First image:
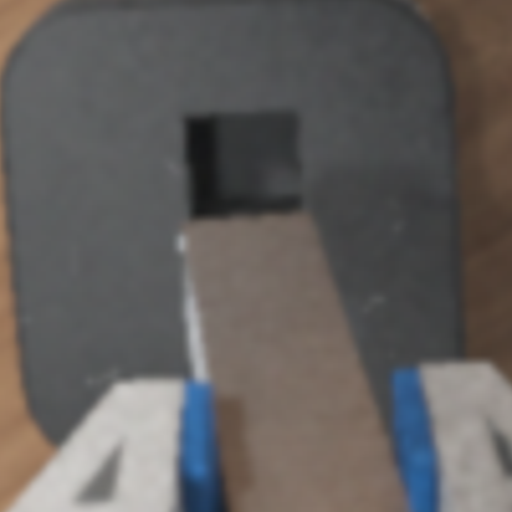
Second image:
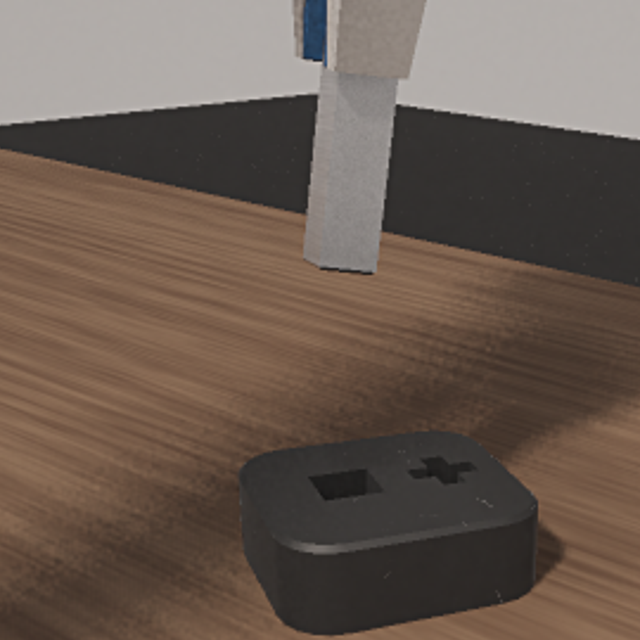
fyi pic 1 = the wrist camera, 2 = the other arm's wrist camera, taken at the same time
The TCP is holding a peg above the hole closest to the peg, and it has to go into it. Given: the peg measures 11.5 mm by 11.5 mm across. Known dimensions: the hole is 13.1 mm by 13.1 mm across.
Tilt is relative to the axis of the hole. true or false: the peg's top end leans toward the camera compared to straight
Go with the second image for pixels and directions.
false
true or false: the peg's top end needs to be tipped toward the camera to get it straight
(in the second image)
true
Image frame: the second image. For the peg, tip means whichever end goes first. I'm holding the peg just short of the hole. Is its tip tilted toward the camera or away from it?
Toward the camera.
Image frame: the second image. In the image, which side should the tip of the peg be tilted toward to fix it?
Right
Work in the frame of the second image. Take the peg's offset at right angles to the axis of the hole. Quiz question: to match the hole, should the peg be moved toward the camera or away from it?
Toward it
